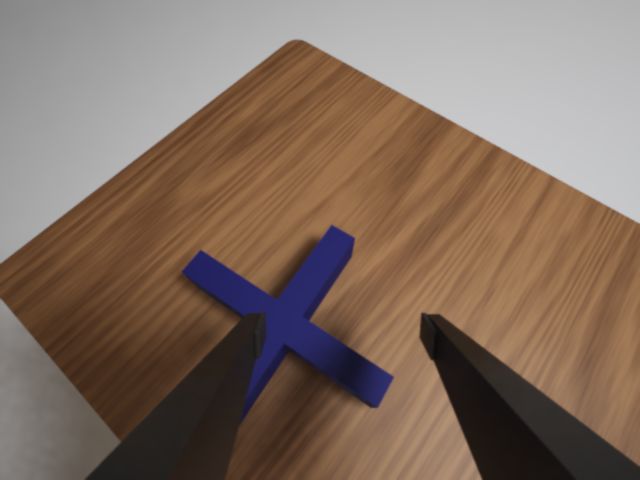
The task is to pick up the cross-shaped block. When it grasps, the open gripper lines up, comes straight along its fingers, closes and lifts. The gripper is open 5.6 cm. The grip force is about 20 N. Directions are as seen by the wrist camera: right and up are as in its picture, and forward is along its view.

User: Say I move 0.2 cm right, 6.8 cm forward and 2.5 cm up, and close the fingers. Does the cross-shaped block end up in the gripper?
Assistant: Yes.

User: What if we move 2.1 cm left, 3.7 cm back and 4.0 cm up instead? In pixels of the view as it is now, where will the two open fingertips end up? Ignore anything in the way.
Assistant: (164, 206) and (378, 206)

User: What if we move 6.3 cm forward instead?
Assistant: (284, 296) and (386, 296)

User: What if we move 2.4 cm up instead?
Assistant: (265, 257) and (419, 258)

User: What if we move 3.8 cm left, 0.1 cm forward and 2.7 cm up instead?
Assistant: (164, 249) and (316, 250)

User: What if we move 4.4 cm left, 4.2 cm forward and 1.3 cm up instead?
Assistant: (189, 275) and (304, 276)
